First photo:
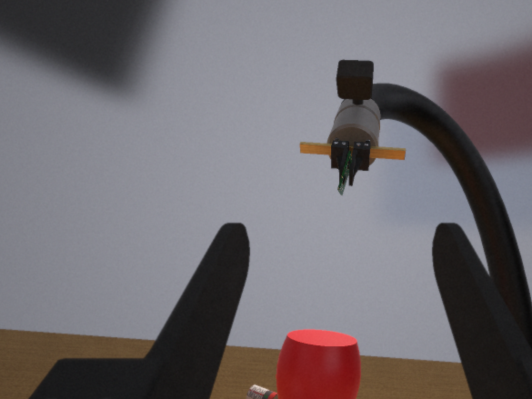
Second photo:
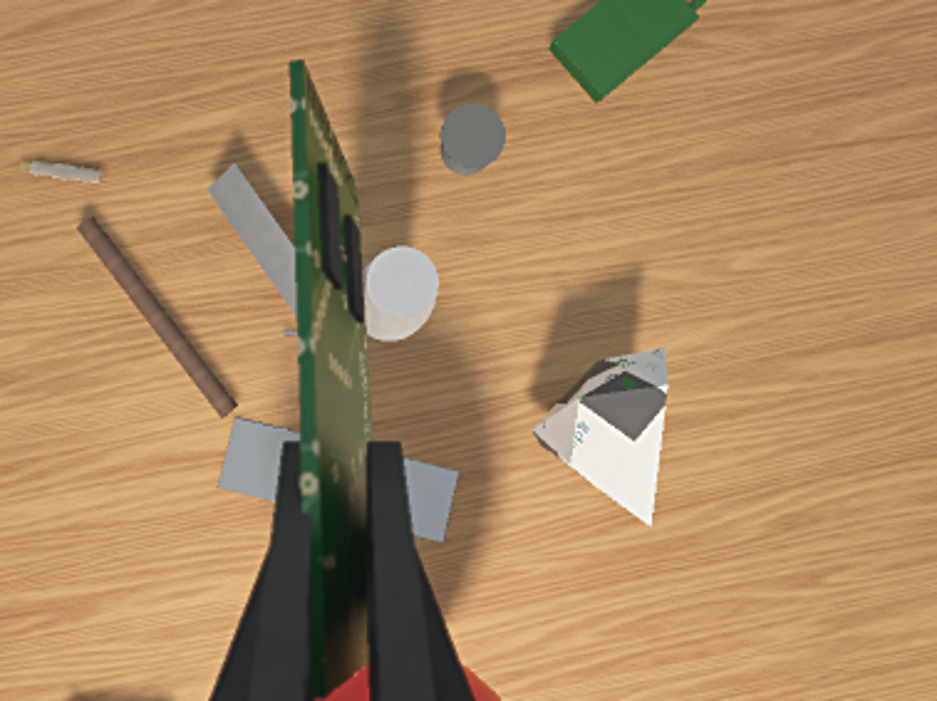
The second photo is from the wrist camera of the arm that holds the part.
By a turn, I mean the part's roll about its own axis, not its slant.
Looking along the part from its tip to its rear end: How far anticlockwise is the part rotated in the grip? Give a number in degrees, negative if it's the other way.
-12
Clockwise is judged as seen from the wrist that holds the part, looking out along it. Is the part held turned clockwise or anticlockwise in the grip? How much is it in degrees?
anticlockwise, 12°
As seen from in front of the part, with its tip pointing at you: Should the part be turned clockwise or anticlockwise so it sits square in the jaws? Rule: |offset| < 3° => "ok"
anticlockwise
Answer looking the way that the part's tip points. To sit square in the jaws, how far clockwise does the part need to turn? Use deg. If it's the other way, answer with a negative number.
+12
